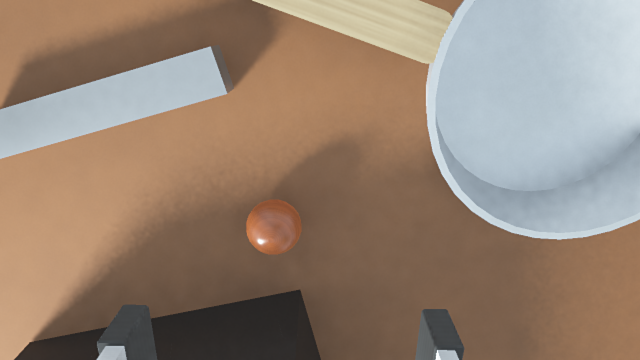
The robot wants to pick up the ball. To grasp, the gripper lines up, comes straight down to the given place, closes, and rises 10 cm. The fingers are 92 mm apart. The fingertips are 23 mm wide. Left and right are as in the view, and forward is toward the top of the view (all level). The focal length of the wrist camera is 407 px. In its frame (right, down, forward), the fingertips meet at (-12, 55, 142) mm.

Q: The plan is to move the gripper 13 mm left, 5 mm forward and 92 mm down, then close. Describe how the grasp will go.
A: It's held firmly, and lifts cleanly.

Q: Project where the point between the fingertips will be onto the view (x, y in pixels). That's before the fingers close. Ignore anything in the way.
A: (274, 210)
